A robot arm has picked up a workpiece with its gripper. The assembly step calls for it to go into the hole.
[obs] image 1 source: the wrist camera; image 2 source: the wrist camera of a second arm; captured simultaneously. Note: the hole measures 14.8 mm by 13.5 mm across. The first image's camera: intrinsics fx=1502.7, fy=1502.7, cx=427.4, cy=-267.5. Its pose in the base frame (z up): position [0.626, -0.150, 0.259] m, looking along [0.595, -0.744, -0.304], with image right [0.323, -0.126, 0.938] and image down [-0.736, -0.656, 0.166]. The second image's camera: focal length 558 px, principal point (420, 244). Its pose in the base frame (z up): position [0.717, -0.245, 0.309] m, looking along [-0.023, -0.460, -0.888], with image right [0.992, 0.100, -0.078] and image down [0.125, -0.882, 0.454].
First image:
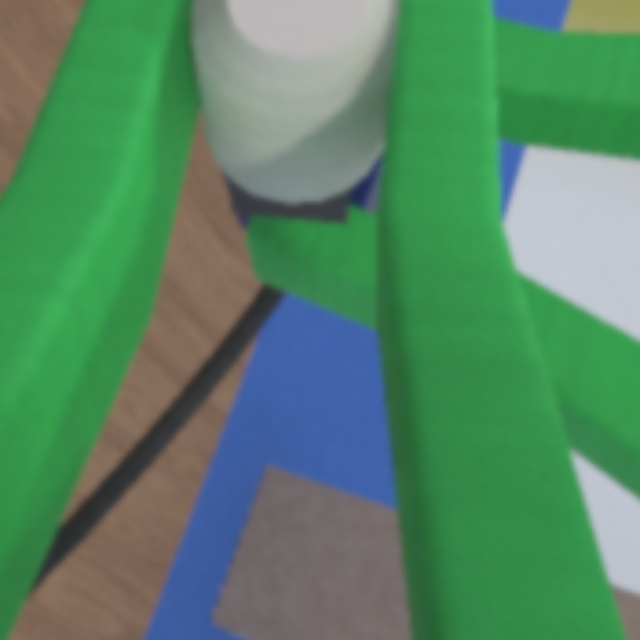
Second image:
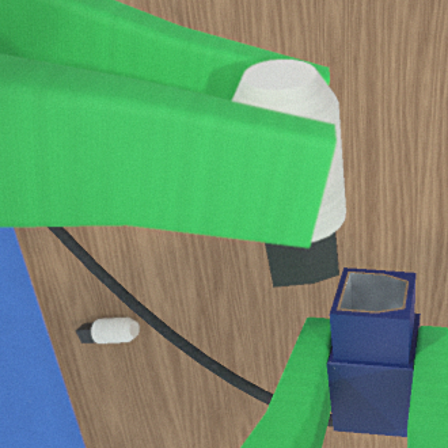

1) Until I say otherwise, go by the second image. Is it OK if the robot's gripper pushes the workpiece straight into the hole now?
No. Tilt the workpiece's tail end 4° away from the viewer, pivoting on its tip. Twist it 14° clockwise, as seen from its tail end. Move the workpiece 15.5 mm to the right and 0.7 mm away from the viewer. Then guide it straight in.
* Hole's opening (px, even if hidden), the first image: (312, 67)
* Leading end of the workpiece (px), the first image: (297, 157)
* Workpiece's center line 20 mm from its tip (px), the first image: (297, 94)
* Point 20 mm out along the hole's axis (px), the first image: (302, 0)
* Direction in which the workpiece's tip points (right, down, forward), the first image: [-0.07, 0.56, 0.82]
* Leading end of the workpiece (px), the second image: (306, 265)
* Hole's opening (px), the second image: (374, 292)
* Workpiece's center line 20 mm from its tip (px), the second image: (296, 193)
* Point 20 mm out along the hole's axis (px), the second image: (372, 225)
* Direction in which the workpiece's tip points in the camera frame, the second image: [-0.03, 0.76, 0.65]
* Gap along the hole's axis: 10.6 mm
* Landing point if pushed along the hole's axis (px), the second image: (310, 299)
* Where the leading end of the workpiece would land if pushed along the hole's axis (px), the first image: (303, 187)
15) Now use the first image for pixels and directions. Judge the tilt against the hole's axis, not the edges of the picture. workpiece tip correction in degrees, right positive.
4
